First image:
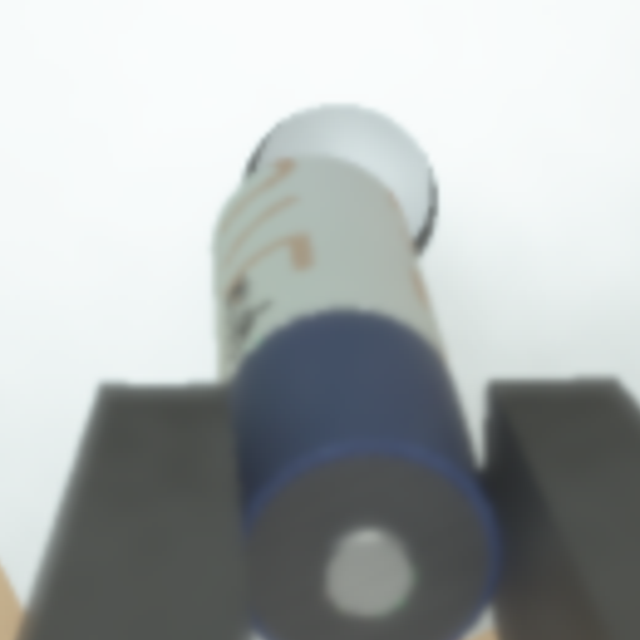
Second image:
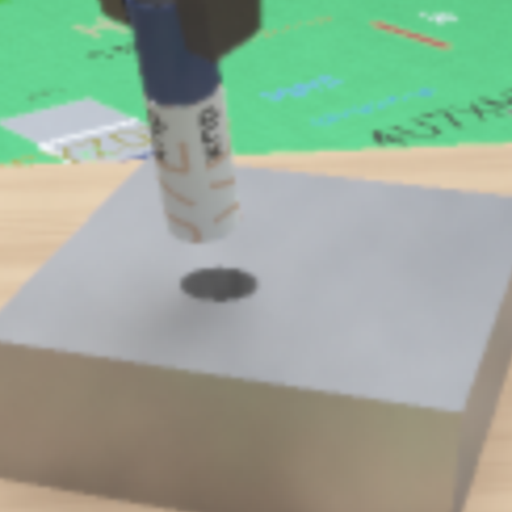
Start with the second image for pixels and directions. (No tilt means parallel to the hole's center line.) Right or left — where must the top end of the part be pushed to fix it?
It must be pushed to the right.

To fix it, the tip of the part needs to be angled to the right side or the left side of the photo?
It needs to be angled to the left side.

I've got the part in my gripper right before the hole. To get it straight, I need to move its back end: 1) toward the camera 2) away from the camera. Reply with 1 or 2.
2

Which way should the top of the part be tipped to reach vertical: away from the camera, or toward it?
away

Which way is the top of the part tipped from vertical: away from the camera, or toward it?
toward

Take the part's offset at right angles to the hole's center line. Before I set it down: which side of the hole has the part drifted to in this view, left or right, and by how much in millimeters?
Left, 3 millimeters

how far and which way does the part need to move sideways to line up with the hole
3 mm right

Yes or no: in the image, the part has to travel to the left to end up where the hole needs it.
No
